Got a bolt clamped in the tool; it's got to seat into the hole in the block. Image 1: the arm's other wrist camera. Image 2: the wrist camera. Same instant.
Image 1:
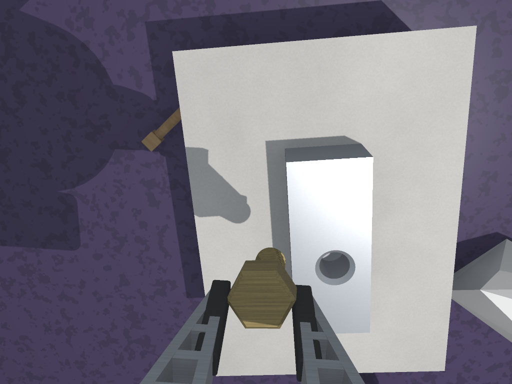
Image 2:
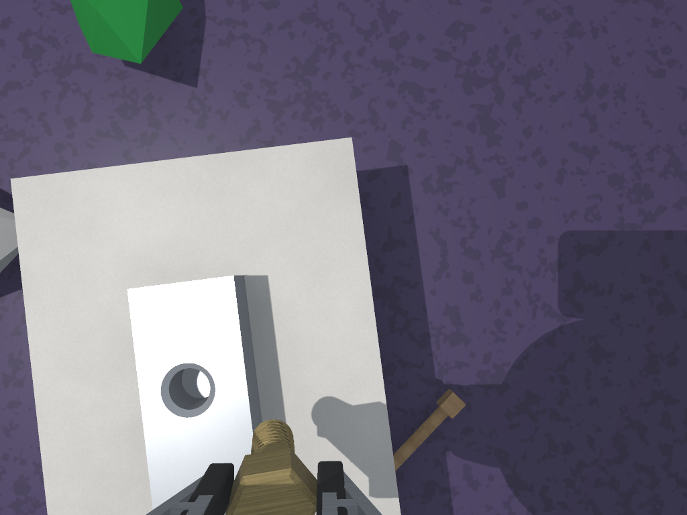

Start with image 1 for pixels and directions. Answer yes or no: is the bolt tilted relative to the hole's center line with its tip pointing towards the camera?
No
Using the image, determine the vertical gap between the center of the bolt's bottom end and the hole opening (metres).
0.0164 m
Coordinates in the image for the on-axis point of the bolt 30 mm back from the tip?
(262, 292)
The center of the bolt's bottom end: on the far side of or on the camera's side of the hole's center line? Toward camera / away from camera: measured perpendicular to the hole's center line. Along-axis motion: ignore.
Camera's side
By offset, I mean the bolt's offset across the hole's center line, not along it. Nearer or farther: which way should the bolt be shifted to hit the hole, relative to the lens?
Farther
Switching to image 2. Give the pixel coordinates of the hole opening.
(188, 390)
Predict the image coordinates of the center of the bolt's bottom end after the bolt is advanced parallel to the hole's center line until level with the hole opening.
(277, 422)
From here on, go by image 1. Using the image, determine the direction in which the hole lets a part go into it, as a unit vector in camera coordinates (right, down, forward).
[0.05, -0.33, 0.94]
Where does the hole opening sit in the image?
(335, 268)
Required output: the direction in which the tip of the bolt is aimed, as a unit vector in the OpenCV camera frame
[0.13, -0.16, 0.98]
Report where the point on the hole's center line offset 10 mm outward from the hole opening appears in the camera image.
(338, 280)
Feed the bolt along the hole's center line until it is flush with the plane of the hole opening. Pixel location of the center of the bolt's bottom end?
(270, 242)
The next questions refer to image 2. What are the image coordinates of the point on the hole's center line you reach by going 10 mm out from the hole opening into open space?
(179, 397)
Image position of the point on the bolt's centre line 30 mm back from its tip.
(272, 497)
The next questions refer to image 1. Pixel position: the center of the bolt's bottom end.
(270, 261)
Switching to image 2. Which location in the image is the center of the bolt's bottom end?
(273, 437)
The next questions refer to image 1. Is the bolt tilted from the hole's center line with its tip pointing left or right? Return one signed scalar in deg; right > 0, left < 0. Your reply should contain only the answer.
+3
